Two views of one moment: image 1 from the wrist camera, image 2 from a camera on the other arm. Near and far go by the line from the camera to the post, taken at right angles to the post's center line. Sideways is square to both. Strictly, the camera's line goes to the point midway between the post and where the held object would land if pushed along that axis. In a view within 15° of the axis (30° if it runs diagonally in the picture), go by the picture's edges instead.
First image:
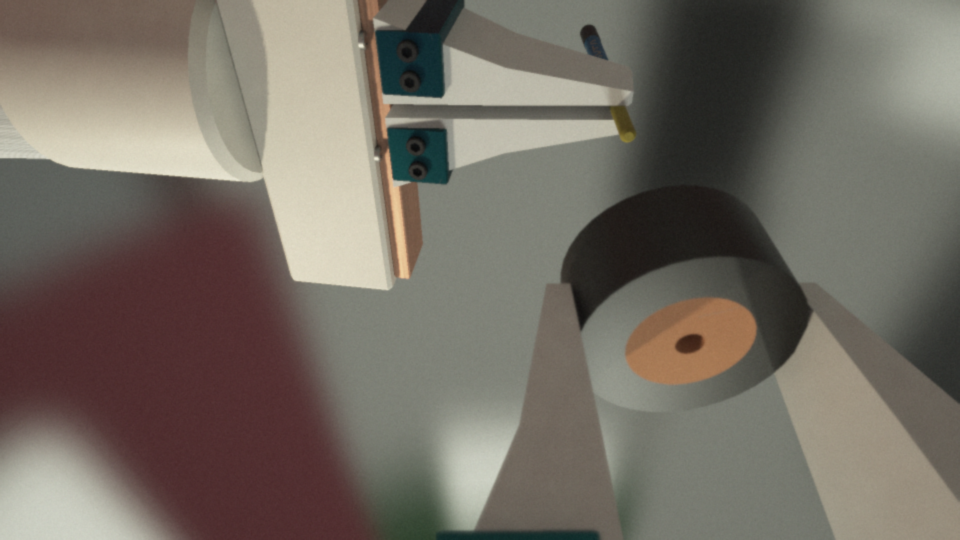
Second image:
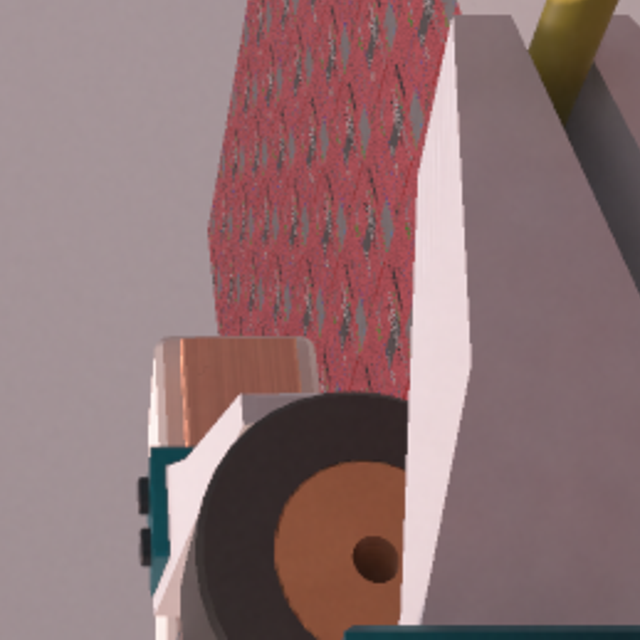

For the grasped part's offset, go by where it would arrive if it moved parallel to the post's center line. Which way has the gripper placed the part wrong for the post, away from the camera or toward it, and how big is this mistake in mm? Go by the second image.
Toward the camera, 3 mm.

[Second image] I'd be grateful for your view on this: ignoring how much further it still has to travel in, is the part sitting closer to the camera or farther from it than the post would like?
closer

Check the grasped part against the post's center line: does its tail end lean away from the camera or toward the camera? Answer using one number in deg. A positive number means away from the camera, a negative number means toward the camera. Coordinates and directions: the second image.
1.1

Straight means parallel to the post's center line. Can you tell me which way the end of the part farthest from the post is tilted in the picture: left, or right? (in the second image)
Left

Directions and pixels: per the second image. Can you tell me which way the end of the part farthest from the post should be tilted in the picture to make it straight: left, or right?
Right
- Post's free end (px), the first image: (628, 136)
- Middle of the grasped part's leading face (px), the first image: (660, 267)
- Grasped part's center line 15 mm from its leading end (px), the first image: (682, 324)
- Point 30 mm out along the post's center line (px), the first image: (654, 202)
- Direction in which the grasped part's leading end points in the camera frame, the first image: [-0.05, -0.67, 0.74]
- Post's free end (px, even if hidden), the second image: (468, 286)
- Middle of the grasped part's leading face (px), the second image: (376, 559)
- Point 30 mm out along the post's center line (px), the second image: (407, 440)
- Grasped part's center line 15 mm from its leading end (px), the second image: (351, 602)
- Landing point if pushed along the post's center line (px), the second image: (473, 326)
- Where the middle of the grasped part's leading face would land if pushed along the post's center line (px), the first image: (614, 137)

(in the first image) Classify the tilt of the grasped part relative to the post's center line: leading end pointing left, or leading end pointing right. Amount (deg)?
Left, 1.3°

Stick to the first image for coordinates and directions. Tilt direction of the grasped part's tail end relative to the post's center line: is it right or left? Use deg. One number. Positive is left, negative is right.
-1.3
